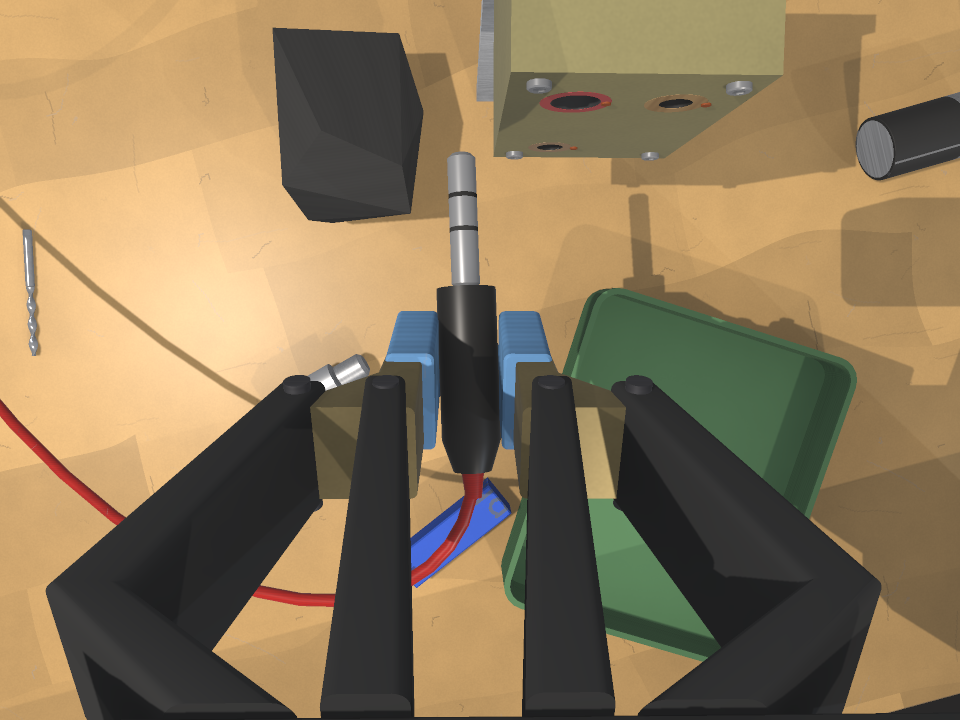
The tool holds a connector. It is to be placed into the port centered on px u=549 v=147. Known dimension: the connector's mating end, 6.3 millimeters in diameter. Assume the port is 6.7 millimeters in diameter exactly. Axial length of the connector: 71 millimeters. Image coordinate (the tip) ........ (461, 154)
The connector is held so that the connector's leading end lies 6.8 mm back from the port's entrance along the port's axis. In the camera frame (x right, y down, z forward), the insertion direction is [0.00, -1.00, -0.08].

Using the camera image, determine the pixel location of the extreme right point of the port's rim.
(562, 147)

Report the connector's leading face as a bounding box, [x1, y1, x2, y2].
[451, 151, 470, 157]

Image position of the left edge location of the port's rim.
(537, 147)

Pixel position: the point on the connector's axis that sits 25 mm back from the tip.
(465, 265)

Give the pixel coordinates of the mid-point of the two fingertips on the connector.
(468, 354)

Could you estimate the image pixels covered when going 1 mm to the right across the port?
3.9

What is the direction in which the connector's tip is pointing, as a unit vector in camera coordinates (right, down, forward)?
[-0.04, -1.00, 0.01]

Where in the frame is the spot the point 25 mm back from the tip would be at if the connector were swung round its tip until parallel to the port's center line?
(461, 266)

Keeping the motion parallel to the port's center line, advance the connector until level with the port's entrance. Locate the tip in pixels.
(461, 123)

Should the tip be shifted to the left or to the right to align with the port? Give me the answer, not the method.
right

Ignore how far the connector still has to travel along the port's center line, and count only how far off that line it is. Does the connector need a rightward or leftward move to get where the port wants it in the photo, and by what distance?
Rightward, 21.3 mm

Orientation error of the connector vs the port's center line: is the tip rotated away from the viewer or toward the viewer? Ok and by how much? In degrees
5° away

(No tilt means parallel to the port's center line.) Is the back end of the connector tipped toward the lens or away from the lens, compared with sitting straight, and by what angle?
Toward the lens, 5°

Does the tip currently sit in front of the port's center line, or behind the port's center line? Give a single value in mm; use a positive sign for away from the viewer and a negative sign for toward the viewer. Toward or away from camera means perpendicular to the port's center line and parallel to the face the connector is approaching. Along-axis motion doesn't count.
-24.5

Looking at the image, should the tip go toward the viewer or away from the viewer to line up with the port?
away
